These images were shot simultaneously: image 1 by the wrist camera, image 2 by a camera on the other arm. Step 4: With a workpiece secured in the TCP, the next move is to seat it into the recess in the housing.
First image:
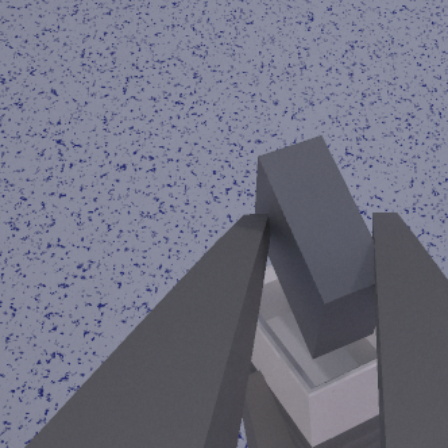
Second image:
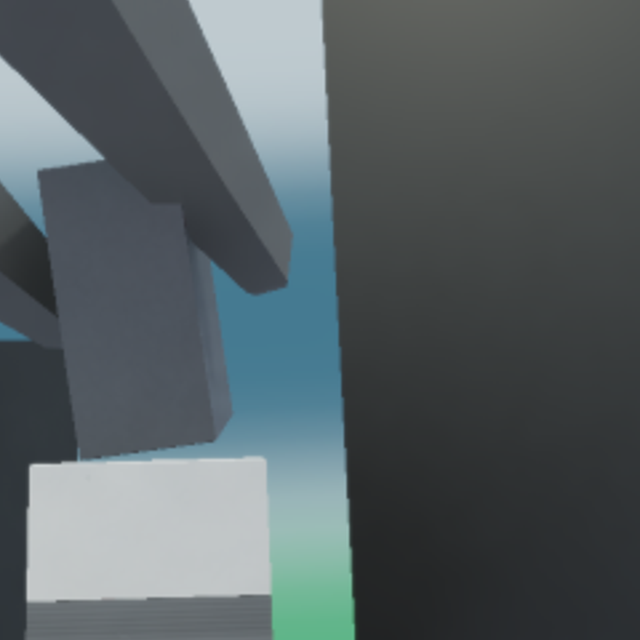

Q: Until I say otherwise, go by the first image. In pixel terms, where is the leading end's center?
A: (311, 277)
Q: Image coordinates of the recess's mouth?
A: (308, 315)
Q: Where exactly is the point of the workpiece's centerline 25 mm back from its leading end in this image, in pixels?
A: (321, 220)
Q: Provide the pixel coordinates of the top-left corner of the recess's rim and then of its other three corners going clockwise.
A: (242, 285), (303, 261), (381, 347), (315, 378)
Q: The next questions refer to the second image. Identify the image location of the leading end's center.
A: (162, 436)
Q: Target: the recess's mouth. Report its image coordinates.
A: (157, 535)
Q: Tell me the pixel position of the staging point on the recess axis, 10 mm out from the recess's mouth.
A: (156, 443)
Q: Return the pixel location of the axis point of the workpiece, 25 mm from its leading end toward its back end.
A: (126, 191)
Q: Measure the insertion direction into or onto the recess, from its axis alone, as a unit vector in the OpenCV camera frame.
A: [0.03, 0.89, -0.46]
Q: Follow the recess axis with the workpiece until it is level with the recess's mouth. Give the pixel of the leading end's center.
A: (163, 531)
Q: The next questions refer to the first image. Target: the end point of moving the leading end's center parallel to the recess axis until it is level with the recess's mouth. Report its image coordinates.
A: (314, 317)
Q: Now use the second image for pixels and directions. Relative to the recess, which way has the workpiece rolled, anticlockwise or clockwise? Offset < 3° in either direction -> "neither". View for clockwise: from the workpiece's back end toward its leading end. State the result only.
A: Clockwise
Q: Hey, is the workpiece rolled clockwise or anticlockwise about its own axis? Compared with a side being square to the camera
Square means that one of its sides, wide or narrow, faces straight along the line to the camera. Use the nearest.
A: Clockwise
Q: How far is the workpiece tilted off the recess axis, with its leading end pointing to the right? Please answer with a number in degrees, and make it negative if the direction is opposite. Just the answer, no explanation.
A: 8
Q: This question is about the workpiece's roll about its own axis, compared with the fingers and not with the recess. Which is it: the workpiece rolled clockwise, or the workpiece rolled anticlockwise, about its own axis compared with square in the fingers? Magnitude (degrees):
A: Anticlockwise, 24°
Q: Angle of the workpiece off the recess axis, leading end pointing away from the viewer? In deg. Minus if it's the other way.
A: 28
